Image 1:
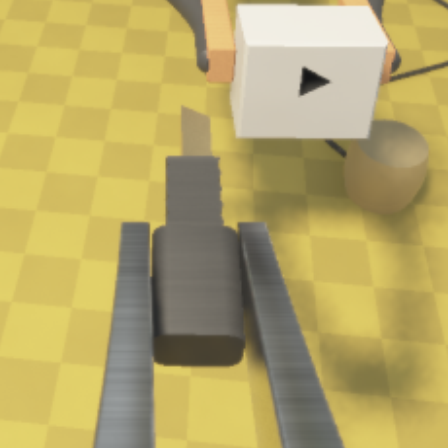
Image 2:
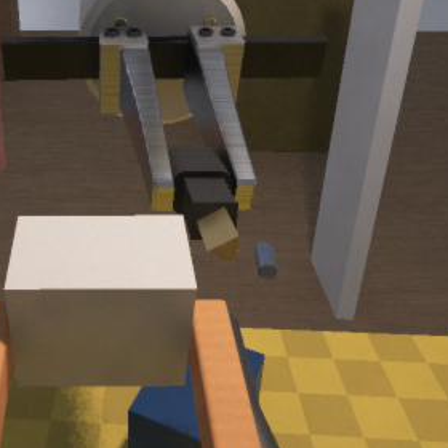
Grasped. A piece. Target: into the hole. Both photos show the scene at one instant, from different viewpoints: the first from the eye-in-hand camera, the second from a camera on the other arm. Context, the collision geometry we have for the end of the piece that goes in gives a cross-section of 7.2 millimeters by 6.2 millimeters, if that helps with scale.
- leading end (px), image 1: [190, 116]
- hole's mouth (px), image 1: [311, 81]
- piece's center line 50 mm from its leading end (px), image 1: [196, 339]
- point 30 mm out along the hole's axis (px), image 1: [340, 167]
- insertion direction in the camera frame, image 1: [0.02, -0.55, 0.84]
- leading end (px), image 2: [227, 251]
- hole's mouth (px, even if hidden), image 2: [101, 250]
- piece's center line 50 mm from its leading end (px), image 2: [191, 169]
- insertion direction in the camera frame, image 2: [0.01, 0.55, -0.84]
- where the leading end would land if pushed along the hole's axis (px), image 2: [232, 270]
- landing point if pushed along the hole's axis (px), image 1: [189, 101]

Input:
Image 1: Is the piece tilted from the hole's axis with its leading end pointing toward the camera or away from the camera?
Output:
toward

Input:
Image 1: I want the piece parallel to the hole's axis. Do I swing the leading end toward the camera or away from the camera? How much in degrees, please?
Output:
away, 14 degrees

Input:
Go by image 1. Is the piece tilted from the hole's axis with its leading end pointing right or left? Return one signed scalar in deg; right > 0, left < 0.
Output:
4

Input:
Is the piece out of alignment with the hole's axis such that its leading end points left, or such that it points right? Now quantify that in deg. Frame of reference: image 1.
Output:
right, 4 degrees

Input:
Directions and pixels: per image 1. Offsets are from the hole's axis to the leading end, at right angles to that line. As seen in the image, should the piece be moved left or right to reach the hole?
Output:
Right

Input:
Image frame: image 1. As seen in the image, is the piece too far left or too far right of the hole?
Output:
Too far left
